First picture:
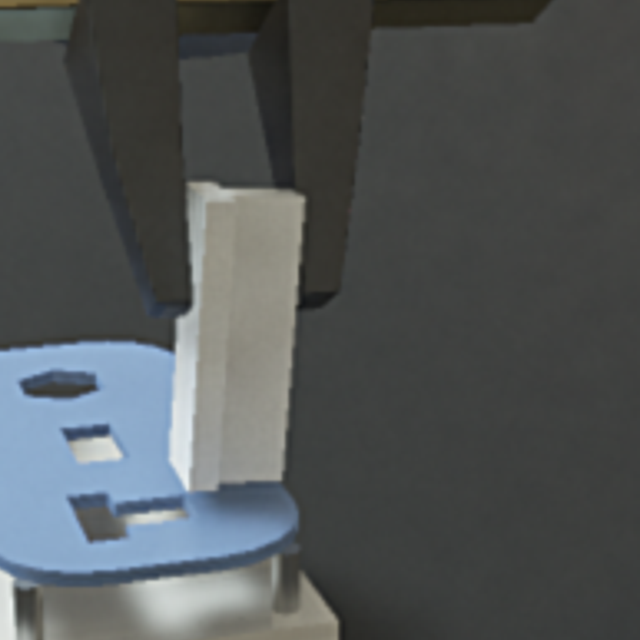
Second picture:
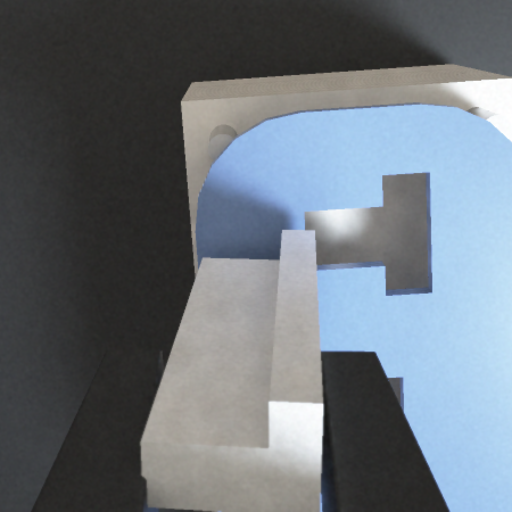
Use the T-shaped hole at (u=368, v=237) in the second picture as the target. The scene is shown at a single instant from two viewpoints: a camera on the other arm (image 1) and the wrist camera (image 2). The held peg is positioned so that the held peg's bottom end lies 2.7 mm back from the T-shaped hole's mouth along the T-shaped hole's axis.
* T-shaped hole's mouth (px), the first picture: [134, 512]
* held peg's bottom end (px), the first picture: [228, 474]
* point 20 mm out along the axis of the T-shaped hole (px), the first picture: [131, 406]
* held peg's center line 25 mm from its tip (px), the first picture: [237, 340]
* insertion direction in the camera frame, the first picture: [0.02, 0.92, 0.39]
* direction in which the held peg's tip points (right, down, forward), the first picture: [-0.06, 0.95, 0.32]
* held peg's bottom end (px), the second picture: [257, 281]
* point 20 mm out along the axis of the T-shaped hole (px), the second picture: [392, 277]
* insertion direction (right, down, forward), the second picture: [0.01, -0.19, 0.98]
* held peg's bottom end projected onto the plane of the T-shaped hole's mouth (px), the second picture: [257, 275]
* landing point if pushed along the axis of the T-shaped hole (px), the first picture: [228, 488]
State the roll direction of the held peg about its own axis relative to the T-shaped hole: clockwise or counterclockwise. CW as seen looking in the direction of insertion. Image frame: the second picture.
clockwise
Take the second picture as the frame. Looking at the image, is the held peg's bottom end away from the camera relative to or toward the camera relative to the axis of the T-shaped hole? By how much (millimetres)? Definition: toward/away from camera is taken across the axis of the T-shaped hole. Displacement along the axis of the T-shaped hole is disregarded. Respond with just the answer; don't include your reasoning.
0.3 mm away
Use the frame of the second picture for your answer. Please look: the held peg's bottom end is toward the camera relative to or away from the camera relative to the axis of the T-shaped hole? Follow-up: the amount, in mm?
0.3 mm away
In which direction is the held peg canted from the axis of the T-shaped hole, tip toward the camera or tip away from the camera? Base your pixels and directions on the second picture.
toward
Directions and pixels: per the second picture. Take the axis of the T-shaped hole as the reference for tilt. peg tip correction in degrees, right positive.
-6.0
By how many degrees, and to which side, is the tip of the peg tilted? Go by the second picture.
6.0° to the right
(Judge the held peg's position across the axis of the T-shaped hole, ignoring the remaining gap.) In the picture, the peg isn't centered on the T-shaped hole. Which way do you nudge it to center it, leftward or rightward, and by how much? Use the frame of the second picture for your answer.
Rightward, 19.5 mm
